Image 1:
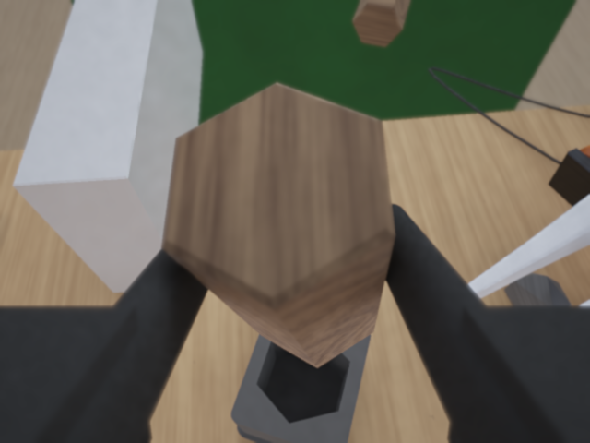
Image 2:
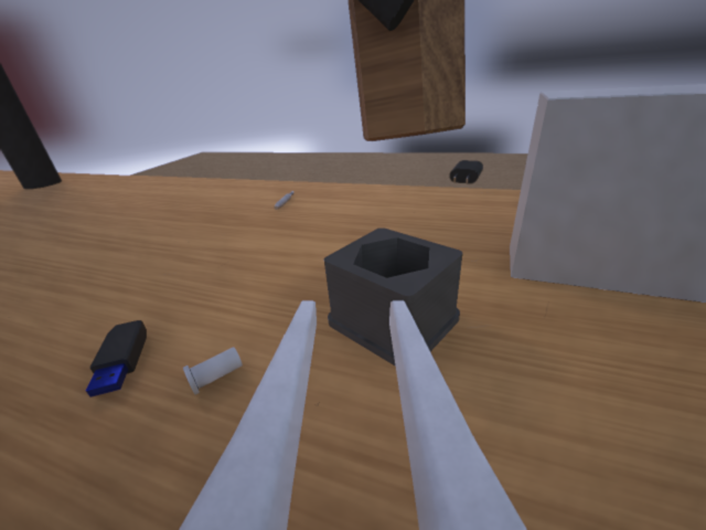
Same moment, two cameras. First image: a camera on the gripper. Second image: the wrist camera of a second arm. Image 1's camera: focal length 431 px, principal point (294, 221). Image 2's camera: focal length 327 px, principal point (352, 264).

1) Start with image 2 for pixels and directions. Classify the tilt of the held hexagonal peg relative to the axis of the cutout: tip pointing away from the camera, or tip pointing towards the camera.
Towards

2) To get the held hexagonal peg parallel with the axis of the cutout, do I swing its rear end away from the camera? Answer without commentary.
No

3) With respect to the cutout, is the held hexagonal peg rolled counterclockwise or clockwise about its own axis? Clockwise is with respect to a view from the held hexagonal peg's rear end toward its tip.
Counterclockwise

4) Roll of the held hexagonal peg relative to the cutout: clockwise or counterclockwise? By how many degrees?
Counterclockwise, 17°

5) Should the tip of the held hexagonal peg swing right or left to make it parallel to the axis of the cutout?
Left

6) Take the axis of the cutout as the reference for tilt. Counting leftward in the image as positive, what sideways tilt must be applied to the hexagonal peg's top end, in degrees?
-5°

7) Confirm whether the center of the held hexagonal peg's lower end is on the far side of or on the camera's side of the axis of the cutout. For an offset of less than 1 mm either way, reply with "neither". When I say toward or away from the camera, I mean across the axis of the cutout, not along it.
Camera's side

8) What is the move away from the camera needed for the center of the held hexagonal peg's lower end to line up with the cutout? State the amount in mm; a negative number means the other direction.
6
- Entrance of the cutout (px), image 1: (304, 372)
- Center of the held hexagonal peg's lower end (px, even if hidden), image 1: (316, 302)
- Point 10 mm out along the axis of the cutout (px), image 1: (304, 366)
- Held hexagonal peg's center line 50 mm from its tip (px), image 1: (295, 242)
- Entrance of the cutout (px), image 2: (392, 255)
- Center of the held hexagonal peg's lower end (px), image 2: (411, 135)
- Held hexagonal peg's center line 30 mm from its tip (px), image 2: (404, 39)
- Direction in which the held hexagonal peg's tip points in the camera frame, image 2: [0.13, 0.92, 0.36]
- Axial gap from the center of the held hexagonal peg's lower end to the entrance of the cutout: 54 mm
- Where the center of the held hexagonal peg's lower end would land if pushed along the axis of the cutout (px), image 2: (408, 262)
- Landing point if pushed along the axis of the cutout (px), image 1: (311, 350)
